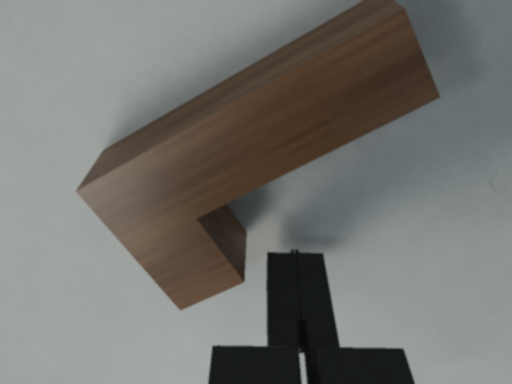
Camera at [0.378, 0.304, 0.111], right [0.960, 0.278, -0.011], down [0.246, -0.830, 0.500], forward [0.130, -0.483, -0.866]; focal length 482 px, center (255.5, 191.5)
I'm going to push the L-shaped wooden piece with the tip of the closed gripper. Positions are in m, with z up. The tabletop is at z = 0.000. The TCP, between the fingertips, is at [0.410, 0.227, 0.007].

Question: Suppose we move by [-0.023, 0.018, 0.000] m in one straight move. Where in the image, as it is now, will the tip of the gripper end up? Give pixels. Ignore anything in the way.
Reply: [230, 188]

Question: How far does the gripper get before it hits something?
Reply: About 0.010 m

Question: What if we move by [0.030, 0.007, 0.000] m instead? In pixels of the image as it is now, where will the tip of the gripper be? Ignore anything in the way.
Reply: [407, 269]
